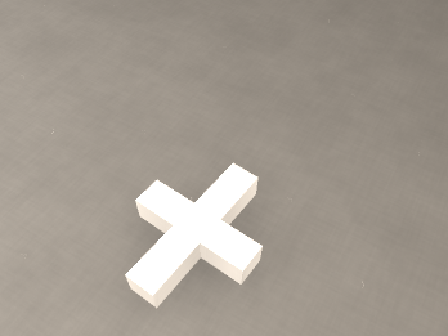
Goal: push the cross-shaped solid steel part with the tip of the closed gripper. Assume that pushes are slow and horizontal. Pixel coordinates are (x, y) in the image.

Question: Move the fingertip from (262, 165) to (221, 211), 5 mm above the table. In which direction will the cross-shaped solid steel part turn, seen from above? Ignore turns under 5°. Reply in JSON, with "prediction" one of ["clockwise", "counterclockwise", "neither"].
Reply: {"prediction": "neither"}
